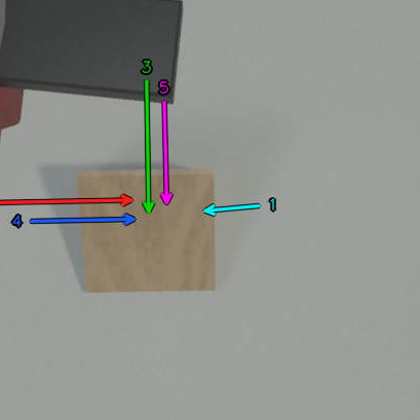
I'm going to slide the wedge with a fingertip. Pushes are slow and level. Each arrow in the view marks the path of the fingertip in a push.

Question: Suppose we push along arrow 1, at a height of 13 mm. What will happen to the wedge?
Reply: It slides along with almost no turn.
